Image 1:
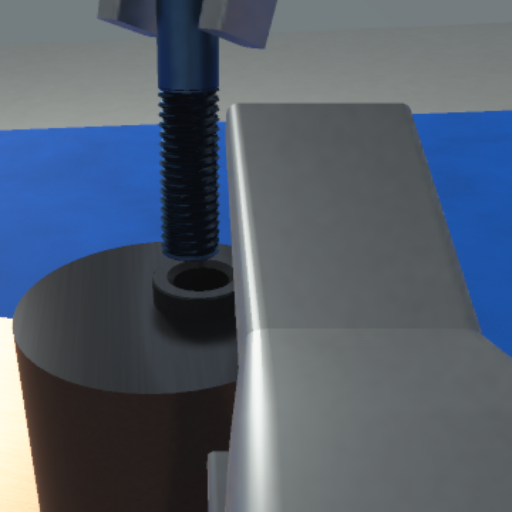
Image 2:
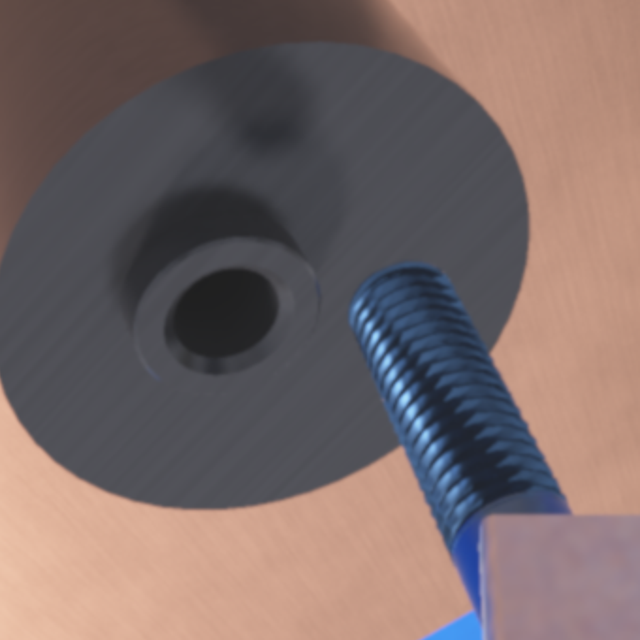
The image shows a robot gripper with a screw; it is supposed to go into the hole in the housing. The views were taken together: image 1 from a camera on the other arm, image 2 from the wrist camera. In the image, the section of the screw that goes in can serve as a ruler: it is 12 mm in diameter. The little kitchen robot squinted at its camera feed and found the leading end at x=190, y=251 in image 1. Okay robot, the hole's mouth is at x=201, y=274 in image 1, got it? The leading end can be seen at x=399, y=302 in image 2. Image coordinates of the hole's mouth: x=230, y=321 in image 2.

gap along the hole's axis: 15 mm
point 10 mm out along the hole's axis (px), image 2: x=257, y=375
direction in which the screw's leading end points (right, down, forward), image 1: [0.02, 0.94, 0.35]
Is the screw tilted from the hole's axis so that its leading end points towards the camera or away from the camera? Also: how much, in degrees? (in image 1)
5° towards
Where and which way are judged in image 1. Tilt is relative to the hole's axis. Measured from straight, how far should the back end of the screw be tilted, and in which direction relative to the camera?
5°, toward the camera
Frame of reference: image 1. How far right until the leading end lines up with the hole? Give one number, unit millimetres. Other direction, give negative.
2
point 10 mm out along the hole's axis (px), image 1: x=199, y=235
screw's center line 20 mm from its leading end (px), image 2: x=462, y=432
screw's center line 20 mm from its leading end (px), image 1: x=189, y=155
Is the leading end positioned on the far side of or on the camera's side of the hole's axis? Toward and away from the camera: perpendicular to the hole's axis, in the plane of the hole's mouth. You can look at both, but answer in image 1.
camera's side
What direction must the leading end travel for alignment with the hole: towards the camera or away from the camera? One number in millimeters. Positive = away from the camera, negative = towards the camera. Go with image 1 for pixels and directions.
18
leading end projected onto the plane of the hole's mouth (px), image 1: x=193, y=313
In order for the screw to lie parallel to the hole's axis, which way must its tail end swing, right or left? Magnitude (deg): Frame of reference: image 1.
2° left
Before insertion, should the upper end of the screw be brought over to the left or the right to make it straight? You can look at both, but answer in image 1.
left
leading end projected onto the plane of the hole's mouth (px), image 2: x=350, y=227
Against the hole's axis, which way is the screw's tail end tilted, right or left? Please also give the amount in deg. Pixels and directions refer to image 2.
5° left
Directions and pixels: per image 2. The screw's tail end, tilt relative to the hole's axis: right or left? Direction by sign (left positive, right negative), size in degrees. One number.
5
